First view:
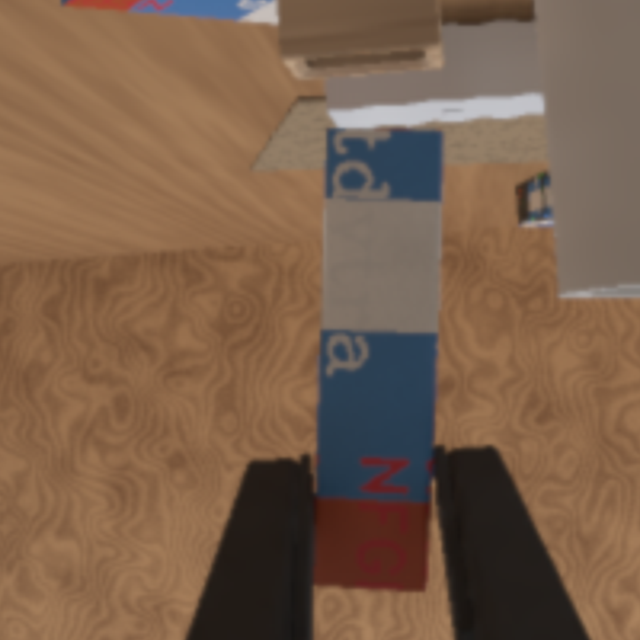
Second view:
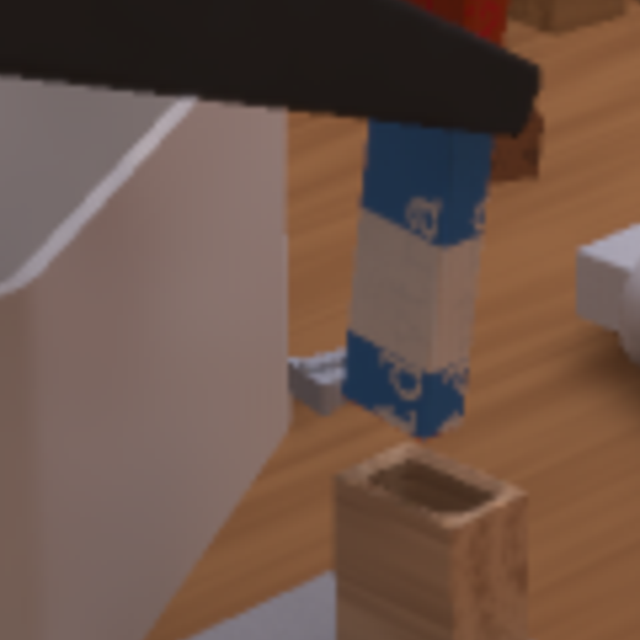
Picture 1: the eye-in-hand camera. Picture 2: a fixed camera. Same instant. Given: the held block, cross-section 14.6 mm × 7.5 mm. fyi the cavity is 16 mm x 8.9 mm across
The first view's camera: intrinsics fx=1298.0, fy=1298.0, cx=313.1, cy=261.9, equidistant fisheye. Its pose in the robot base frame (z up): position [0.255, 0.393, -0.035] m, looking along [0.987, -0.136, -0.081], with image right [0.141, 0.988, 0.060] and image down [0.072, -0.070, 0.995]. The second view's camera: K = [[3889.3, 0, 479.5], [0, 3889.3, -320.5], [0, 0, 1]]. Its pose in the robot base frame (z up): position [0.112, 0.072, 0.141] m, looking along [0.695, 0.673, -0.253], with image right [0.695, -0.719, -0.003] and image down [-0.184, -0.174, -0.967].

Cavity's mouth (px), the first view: (365, 63)
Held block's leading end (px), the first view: (386, 132)
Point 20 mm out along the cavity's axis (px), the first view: (375, 215)
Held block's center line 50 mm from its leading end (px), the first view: (373, 523)
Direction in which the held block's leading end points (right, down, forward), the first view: [0.03, -1.00, 0.02]
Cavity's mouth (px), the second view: (430, 481)
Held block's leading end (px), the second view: (401, 409)
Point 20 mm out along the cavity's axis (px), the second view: (428, 330)
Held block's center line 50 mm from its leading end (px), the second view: (441, 27)
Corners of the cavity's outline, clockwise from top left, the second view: (358, 473), (409, 449), (502, 490), (451, 514)
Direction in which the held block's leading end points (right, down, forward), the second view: [-0.10, 0.95, 0.29]
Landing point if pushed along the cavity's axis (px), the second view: (402, 482)
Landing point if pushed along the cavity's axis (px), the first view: (380, 58)
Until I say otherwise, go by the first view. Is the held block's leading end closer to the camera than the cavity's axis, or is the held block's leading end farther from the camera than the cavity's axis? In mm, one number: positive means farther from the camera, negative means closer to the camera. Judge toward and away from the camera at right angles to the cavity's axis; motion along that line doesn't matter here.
-2.7
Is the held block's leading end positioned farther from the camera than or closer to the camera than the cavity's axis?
Closer
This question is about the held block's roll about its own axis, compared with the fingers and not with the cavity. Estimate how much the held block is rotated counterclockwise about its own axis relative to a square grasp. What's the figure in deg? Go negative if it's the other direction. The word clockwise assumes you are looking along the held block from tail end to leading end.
6
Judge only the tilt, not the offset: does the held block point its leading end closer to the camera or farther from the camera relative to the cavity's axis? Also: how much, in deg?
Closer, 3 deg
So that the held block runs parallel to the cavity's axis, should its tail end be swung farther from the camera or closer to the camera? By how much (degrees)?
Closer, 3 deg
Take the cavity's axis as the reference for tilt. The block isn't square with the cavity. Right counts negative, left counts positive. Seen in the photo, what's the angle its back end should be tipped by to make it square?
-5°
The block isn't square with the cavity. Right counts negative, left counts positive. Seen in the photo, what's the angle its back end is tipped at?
5°
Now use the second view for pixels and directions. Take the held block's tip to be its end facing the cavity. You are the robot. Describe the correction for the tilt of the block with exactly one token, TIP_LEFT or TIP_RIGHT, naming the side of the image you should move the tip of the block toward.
TIP_RIGHT
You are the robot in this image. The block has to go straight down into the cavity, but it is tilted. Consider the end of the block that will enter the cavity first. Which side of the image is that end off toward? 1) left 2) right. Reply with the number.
1
